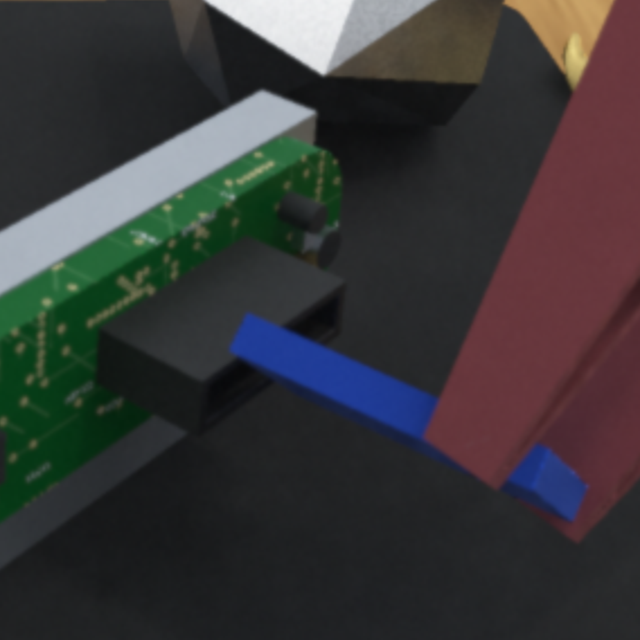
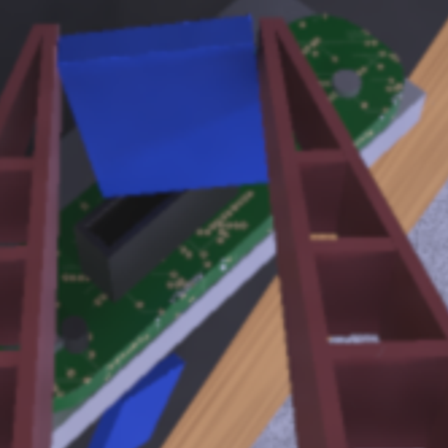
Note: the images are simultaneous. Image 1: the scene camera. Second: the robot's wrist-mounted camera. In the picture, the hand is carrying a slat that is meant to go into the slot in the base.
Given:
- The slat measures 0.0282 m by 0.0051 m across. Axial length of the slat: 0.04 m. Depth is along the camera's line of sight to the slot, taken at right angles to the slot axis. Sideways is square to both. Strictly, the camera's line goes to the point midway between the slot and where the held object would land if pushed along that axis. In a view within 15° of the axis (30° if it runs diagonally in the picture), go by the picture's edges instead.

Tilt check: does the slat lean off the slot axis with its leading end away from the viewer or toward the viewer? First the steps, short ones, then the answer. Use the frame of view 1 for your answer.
If it were straight, the slat would be seen about 63° from end-on
It's seen about 69° from end-on
Its rear end leans 69 - 63 = 6° away from the viewer, so its leading end points toward the viewer
So: Toward

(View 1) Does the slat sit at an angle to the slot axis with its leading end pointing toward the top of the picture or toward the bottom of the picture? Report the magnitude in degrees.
1 deg down

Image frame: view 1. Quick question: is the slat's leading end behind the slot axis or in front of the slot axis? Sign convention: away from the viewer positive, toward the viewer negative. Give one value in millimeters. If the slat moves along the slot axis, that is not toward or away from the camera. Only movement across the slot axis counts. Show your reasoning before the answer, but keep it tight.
View 1: leading end at [271, 355], slot at [275, 356]
View 2: leading end at [185, 176], slot at [159, 184]
Let g be the gap along the axis, d the offset away from view 1's camera, and s the offset downward in view 1
s ≈ 0.0 mm
In view 1 it looks -0.5 mm out along the axis: 0.89 g + 0.45 d = -0.5
In view 2 it looks 4.5 mm across the axis (right is positive): -1.0 d - 0.04 s = 4.5
Solving: g = 1.7 mm, d = -4.5 mm
So: -4.5

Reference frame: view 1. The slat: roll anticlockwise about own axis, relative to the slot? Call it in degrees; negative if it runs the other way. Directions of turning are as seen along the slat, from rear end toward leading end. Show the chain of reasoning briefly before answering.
Across its leading end, its midline runs from [263, 373] to [280, 336]
Matched to the slot, that would run from [269, 371] to [273, 338]
So it's rolled about 42° clockwise
So: -42

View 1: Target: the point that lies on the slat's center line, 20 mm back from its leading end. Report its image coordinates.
[411, 419]

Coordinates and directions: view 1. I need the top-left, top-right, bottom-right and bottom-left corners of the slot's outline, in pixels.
[209, 386], [338, 295], [335, 329], [206, 422]

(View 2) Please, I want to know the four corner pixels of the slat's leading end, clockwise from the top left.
[103, 171], [266, 155], [269, 182], [103, 197]

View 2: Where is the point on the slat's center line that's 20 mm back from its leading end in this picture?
[170, 114]

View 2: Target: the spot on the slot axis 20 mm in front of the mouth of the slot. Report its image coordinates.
[155, 118]

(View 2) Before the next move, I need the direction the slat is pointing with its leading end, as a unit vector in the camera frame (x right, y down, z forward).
[0.15, 0.54, 0.83]

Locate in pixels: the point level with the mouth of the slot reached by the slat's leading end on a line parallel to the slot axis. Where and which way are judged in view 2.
[185, 182]

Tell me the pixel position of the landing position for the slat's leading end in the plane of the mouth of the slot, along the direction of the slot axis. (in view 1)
[260, 349]
